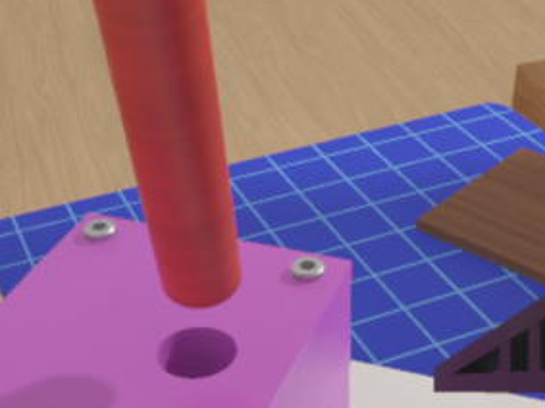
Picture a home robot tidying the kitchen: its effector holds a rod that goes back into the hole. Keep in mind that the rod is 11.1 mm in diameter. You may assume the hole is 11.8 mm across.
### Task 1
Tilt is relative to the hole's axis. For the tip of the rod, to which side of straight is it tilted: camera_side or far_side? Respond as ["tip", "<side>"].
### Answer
["tip", "far_side"]
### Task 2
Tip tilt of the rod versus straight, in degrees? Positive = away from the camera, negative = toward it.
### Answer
+14°
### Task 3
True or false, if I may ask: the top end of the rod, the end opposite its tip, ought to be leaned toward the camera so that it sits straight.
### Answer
False
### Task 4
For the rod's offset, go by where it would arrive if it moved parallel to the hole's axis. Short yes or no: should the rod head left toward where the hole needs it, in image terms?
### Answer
Yes
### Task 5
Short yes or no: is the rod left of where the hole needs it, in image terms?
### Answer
No
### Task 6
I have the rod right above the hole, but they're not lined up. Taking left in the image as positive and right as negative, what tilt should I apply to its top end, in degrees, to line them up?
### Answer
-3°
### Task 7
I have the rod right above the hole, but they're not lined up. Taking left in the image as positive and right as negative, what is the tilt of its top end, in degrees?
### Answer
3°
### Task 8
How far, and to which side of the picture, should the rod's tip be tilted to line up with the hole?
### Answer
3° to the left
